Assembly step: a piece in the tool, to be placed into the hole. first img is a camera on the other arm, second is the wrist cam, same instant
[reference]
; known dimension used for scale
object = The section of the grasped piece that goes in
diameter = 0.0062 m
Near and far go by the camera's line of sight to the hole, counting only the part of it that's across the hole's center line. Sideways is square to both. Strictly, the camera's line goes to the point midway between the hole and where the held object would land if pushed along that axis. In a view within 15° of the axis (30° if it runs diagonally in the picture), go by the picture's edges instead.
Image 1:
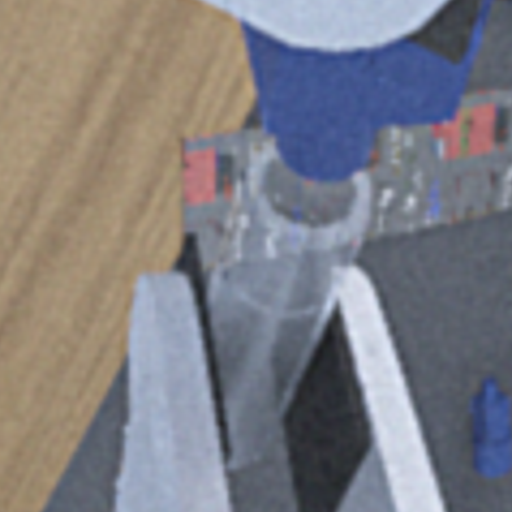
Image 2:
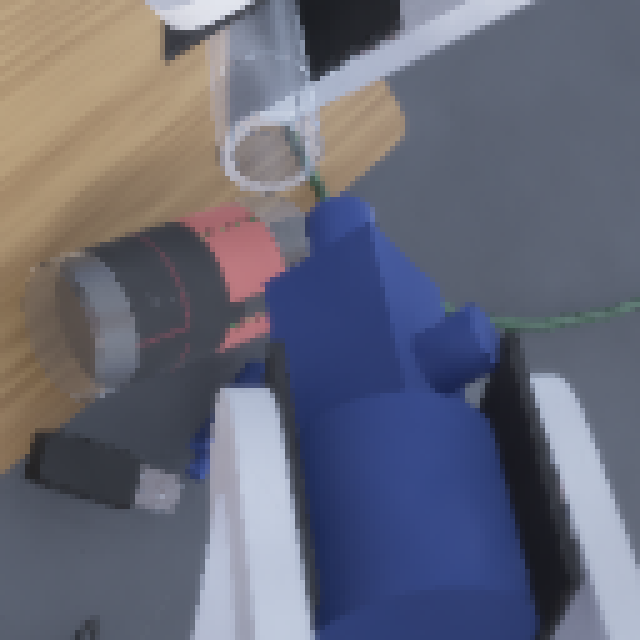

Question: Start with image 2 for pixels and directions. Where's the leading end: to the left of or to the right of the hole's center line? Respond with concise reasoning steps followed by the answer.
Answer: Leading end at (338, 219), hole at (270, 155)
Gap along the axis ≈ 10.4 mm
Pushed straight in, it lands at (325, 143)
Its miss has a component of 55.7 px to the right
Scale that way ≈ 10.67 px/mm
Offset = 55.7 / 10.67 = 5.2 mm
Answer: right
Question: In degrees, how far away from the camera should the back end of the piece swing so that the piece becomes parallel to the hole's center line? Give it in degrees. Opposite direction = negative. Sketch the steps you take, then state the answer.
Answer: If it were straight, the piece would be seen about 43° from end-on
It's seen about 46° from end-on
Its back end leans 46 - 43 = 3° further from the camera, so its leading end points nearer to the camera
Answer: -3
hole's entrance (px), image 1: (309, 187)
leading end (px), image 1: (322, 146)
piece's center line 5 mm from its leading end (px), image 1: (334, 92)
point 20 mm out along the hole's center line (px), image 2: (290, 308)
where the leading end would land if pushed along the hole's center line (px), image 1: (289, 241)
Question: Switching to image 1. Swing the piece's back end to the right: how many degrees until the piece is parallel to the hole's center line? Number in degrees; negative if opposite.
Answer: 4
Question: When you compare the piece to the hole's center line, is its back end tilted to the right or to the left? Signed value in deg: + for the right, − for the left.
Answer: -4
